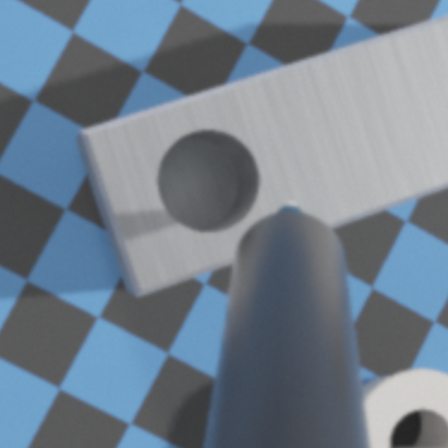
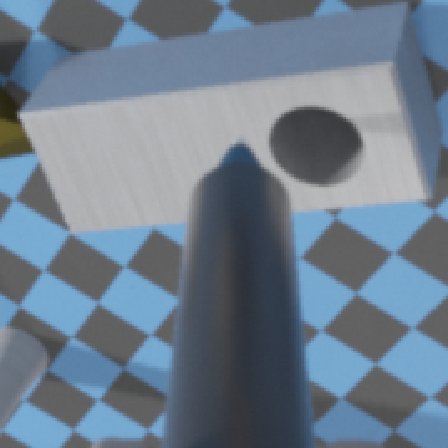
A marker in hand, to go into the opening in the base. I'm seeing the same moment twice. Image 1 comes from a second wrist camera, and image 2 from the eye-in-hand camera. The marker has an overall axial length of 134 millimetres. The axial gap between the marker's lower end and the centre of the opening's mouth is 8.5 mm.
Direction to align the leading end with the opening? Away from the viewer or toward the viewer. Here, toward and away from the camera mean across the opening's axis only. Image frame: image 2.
Away
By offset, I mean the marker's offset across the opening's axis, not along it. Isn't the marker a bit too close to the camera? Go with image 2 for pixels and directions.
Yes
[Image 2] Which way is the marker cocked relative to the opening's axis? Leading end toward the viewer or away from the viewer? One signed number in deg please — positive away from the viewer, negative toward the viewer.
+18.7
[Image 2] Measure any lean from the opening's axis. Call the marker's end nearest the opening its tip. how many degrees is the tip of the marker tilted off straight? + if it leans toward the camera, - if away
-18.7°
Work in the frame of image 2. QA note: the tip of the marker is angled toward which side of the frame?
Left
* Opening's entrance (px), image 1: [209, 181]
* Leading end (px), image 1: [290, 205]
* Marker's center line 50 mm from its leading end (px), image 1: [289, 296]
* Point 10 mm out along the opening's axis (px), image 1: [217, 179]
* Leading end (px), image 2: [240, 140]
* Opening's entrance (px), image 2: [316, 146]
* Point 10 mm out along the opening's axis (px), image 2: [307, 175]
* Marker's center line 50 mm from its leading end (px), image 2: [239, 247]
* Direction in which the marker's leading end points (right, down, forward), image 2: [0.01, -0.25, 0.97]
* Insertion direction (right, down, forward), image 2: [0.24, -0.49, 0.84]
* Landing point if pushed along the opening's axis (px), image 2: [249, 116]
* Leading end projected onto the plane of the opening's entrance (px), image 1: [280, 206]
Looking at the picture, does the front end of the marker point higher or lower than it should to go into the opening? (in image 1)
higher
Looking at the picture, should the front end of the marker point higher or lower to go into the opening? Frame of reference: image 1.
lower
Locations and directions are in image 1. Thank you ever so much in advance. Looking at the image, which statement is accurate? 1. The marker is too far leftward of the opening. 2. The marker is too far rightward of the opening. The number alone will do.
2
